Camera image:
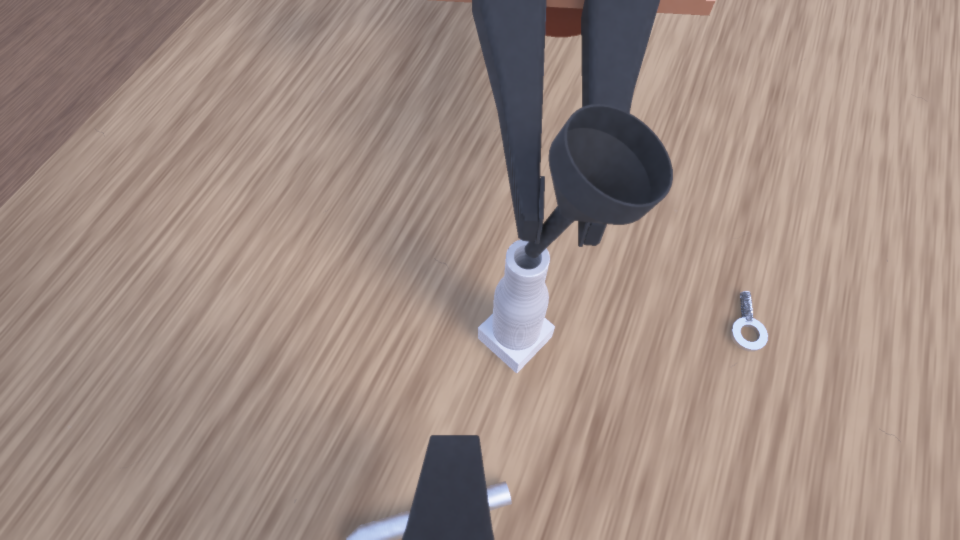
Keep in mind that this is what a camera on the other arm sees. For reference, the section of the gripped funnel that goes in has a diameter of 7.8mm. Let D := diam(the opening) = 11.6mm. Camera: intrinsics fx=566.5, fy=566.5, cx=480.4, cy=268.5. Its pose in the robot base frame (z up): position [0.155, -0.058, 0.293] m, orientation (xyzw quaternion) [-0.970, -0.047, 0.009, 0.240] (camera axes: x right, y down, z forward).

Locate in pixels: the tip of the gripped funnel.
(532, 250)
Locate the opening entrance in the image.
(527, 256)
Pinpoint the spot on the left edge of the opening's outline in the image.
(513, 254)
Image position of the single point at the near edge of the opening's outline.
(525, 269)
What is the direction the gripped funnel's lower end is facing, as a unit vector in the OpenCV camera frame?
[-0.34, 0.43, 0.84]
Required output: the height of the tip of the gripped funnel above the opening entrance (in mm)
16.5
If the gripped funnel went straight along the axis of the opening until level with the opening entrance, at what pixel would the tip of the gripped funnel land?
(528, 271)
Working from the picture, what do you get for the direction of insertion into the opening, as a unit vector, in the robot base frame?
[0.00, 0.00, -1.00]
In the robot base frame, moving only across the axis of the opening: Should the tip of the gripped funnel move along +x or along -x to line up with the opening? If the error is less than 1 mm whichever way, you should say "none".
none
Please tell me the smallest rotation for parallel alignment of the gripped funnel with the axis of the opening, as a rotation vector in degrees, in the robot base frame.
[1, -20, 0]
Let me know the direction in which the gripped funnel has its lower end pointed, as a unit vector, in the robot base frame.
[-0.33, -0.02, -0.94]
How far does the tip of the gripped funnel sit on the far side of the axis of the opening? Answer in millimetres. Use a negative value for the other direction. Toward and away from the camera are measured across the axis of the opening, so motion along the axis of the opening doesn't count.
-6.3
